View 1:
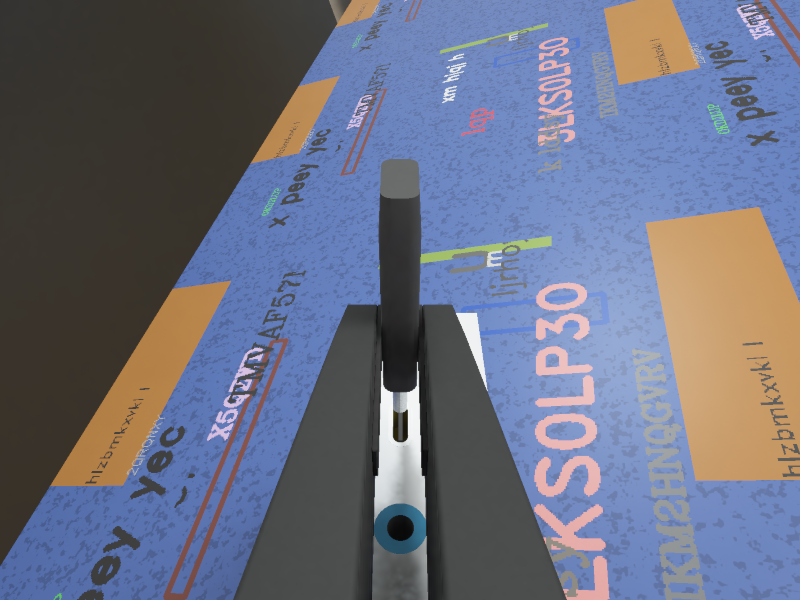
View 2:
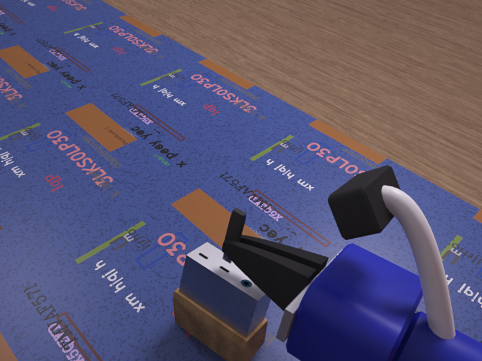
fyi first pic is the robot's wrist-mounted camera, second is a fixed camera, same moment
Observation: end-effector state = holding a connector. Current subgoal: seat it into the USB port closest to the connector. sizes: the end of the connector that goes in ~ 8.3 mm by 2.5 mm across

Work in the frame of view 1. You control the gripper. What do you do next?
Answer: It's lined up and straight, so slide it straight in.
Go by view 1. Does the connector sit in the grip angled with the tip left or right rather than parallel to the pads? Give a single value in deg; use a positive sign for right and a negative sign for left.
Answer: 0
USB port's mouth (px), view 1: [400, 423]
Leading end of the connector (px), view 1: [400, 394]
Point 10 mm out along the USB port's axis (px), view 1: [400, 389]
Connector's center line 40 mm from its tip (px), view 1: [399, 204]
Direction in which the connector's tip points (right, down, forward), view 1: [0.00, 0.74, 0.67]
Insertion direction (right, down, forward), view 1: [0.00, 0.74, 0.67]
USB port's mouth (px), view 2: [224, 269]
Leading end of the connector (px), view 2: [226, 260]
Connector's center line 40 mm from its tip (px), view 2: [238, 216]
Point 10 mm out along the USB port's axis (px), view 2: [227, 259]
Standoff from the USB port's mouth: 8.6 mm
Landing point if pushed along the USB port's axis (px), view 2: [224, 269]
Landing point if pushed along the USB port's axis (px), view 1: [400, 423]
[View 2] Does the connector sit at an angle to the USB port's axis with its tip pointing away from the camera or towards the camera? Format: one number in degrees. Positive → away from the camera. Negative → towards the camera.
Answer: 0
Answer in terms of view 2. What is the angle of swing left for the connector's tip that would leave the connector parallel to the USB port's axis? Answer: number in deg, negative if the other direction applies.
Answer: 0
